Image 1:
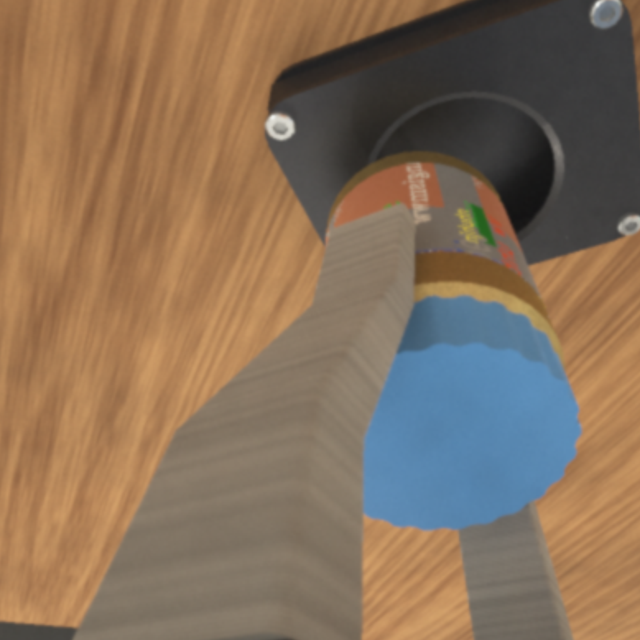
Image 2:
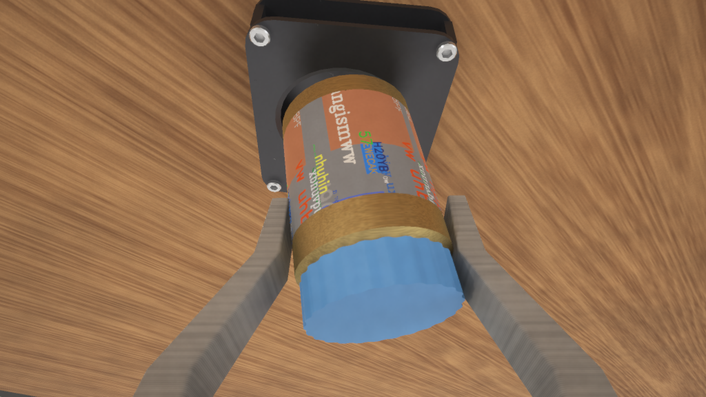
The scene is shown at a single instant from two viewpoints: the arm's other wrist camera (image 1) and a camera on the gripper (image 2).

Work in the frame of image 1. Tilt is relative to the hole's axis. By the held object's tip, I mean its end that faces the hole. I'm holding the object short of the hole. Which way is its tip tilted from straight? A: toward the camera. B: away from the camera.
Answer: B
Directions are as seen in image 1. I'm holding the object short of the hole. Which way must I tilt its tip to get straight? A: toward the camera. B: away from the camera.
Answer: A
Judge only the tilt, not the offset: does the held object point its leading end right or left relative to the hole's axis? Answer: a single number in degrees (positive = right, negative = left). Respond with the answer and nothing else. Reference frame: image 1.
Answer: -1
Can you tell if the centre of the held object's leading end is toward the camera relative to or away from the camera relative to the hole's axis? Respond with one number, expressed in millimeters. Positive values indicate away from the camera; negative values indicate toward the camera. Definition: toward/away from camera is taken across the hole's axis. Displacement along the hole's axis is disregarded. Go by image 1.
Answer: 1
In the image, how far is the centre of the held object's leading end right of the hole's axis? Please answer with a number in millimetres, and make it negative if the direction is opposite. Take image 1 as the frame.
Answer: -14
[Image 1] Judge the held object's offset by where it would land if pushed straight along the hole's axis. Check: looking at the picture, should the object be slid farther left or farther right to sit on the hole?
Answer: Farther right
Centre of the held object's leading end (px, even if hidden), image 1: [416, 232]
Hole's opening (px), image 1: [464, 185]
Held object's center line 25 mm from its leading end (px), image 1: [425, 287]
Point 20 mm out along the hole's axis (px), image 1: [475, 233]
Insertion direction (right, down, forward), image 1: [-0.08, -0.69, 0.72]
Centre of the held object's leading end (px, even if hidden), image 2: [345, 121]
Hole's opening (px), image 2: [341, 124]
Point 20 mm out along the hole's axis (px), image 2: [340, 161]
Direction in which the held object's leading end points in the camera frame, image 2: [-0.15, -0.81, 0.56]
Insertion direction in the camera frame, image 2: [0.01, -0.79, 0.62]
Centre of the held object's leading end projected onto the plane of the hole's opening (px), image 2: [346, 95]
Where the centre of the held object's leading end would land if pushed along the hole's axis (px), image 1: [412, 199]
